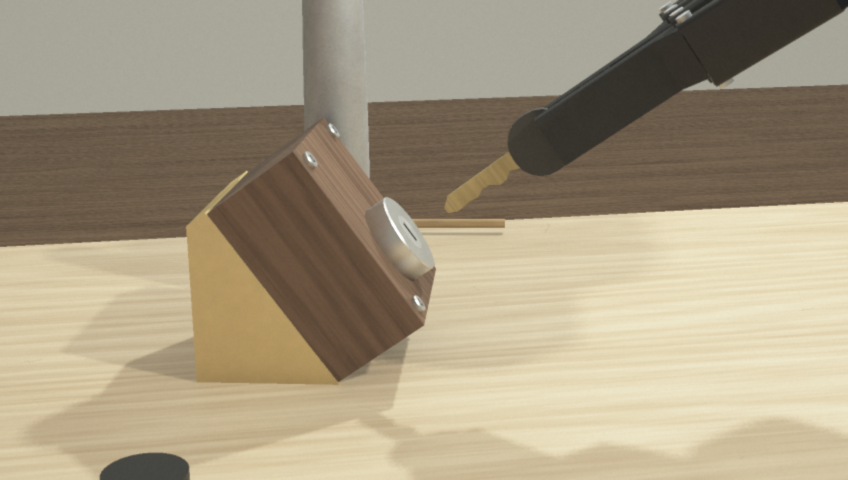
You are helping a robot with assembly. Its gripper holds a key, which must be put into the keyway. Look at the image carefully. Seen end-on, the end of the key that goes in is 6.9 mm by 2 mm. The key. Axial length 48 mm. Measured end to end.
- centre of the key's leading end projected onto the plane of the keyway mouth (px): (410, 234)
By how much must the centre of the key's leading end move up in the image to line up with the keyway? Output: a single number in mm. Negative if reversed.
0.8
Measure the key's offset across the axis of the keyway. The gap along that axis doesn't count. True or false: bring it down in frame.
False
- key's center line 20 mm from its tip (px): (496, 174)
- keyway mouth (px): (409, 232)
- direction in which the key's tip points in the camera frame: [-0.79, 0.56, 0.23]
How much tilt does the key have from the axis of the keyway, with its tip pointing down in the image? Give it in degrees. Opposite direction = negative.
1
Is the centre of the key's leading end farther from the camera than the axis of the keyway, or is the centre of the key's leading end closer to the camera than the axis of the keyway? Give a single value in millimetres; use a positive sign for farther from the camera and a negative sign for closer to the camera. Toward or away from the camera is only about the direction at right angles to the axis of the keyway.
-1.7
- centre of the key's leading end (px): (446, 209)
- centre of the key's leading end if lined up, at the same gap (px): (445, 207)
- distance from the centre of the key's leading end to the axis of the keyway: 1.9 mm
